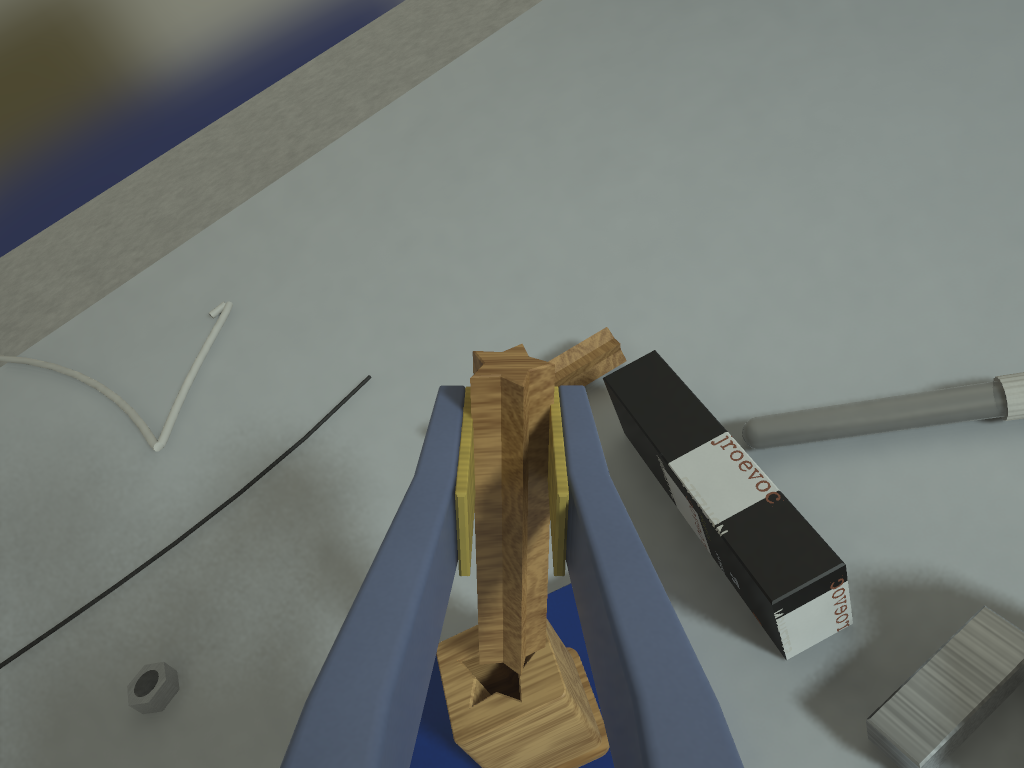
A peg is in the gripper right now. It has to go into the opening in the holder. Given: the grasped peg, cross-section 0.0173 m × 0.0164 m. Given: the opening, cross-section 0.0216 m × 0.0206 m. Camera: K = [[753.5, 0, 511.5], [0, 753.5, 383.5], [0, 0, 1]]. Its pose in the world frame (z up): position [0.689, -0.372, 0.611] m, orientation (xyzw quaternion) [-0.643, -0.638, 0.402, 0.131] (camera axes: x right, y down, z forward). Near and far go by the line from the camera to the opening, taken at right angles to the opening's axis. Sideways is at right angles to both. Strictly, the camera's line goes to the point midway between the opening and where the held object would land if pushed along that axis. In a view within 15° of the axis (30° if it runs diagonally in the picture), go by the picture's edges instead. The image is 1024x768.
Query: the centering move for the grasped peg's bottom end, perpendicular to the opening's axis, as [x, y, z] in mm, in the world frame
[-0.4, -8.3, 0.0]
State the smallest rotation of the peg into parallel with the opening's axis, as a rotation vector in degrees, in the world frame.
[18, 15, 0]
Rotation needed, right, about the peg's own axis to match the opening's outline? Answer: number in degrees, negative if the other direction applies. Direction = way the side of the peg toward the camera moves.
14
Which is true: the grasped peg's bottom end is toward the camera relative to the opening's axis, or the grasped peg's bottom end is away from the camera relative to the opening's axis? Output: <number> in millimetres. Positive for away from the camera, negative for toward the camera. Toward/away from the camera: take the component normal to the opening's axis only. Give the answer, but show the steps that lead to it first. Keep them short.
Tip at [509, 647], opening at [496, 667]
Gap along the axis ≈ 12.1 mm
Pushed straight in, it lands at [525, 668]
Its miss has a component of 20.1 px toward the camera
Scale that way ≈ 3.31 px/mm
Offset = 20.1 / 3.31 = 6.1 mm
=> -6.1
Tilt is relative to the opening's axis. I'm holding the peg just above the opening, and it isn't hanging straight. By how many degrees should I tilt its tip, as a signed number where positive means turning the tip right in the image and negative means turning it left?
24°
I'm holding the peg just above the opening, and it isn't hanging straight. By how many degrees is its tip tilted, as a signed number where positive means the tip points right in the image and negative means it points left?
-24°
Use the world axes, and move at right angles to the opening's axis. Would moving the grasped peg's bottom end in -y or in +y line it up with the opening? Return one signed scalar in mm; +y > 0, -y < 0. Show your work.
Move right ≈ -5.7 mm, along [-0.70, 0.72, 0.00]
Move away from the camera ≈ 6.1 mm, along [-0.72, -0.70, 0.00]
y: -5.7 × 0.72 + 6.1 × -0.7 = -8.4 mm
=> -8.4
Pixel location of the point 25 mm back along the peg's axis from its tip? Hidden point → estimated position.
[509, 575]
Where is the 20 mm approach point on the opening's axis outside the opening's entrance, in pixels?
[467, 632]
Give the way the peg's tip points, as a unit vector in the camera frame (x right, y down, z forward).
[0.00, 0.86, 0.51]
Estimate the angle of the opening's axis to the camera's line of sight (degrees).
33
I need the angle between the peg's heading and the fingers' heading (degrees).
90
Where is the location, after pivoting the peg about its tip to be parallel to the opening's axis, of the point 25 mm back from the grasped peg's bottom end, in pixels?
[471, 598]
